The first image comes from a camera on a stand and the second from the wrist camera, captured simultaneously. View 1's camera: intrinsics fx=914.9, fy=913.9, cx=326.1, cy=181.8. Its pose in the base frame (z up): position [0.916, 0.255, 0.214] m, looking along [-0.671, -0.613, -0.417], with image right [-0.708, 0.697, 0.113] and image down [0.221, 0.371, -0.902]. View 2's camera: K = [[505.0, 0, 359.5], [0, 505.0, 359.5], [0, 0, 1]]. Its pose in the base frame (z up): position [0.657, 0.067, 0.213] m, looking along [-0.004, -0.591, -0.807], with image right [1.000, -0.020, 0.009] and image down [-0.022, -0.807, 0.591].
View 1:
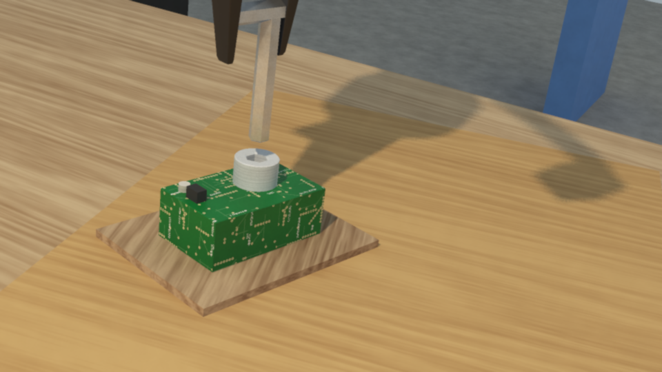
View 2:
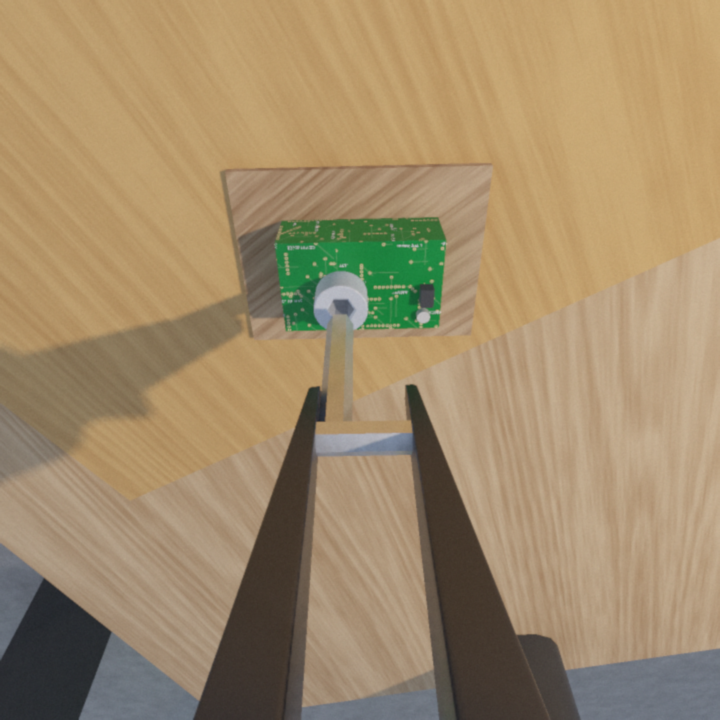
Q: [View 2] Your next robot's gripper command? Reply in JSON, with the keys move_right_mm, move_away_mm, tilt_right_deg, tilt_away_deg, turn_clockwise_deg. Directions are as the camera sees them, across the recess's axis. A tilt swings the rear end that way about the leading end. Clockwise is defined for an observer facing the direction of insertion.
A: {"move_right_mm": 0.0, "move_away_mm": -0.2, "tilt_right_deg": 0, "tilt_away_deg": 0, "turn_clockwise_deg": 0}
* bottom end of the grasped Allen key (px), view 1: [258, 139]
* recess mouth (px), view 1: [257, 157]
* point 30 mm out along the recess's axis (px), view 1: [262, 96]
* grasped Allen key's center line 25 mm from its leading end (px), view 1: [263, 88]
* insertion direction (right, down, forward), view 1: [-0.11, 0.90, 0.42]
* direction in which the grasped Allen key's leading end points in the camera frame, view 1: [-0.12, 0.90, 0.42]
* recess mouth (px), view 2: [340, 310]
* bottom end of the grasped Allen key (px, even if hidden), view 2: [340, 323]
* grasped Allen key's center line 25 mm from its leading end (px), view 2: [338, 362]
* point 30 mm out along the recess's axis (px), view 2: [338, 355]
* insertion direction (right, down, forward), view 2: [-0.01, -0.59, 0.81]
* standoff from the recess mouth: 9.1 mm
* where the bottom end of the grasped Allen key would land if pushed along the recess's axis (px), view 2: [340, 311]
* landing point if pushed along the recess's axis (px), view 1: [256, 156]
